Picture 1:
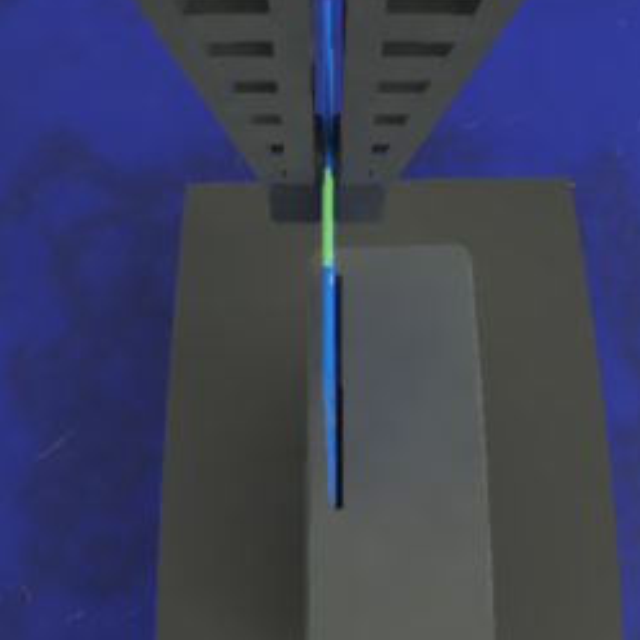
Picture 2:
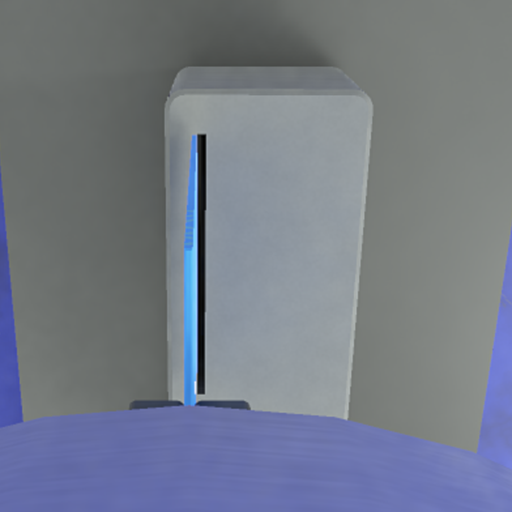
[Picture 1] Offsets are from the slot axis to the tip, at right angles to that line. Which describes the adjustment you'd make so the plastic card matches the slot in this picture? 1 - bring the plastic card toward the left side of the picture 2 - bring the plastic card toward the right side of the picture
2
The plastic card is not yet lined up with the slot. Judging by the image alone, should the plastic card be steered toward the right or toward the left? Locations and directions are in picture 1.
Toward the right
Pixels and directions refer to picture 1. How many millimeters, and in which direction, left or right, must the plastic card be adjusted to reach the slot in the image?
1.3 mm, right
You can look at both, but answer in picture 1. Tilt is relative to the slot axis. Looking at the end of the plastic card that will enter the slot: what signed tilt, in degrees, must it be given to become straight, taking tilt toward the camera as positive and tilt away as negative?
-2°
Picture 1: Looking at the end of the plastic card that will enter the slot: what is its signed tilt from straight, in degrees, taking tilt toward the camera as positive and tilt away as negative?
2°
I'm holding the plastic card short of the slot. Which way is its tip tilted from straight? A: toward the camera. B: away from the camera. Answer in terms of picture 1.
A
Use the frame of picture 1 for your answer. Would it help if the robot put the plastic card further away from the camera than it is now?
No
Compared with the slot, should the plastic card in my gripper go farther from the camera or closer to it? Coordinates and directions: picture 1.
It should go closer to the camera.
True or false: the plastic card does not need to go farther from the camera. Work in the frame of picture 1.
True
